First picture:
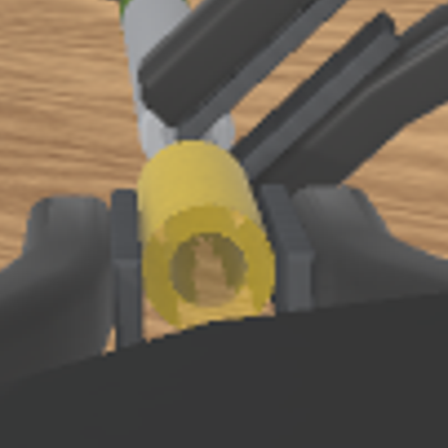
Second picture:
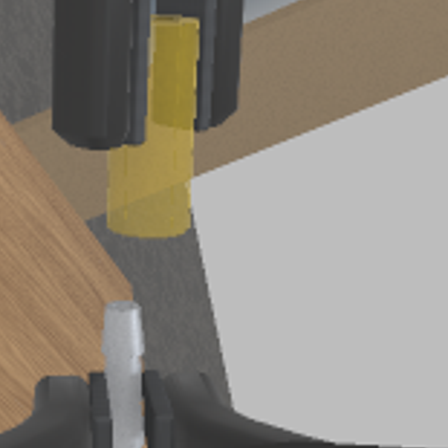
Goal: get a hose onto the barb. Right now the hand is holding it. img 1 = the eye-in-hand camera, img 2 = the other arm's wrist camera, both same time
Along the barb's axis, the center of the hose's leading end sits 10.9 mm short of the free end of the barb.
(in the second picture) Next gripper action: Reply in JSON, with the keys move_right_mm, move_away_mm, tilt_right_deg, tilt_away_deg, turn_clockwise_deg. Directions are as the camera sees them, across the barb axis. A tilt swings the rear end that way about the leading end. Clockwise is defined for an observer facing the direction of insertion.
{"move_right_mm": -3.4, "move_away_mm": 0.6, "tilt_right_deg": -2, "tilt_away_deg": 1, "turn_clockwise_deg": 0}
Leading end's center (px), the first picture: (192,195)
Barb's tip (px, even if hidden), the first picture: (204,194)
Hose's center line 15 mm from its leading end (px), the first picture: (200,234)
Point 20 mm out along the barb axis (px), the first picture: (220,253)
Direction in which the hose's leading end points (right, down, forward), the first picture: [-0.01, -0.07, 1.00]
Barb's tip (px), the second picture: (122,306)
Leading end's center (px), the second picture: (147,227)
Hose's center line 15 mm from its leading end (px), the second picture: (152,112)
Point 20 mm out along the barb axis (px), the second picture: (120,157)
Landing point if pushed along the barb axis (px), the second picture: (148,307)
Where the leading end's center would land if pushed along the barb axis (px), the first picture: (185,166)
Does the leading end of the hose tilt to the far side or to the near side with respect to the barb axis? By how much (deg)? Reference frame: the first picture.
3 deg to the far side
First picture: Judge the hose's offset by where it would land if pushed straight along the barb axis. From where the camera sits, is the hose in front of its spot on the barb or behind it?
in front
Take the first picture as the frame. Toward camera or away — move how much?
3 mm away from the camera.
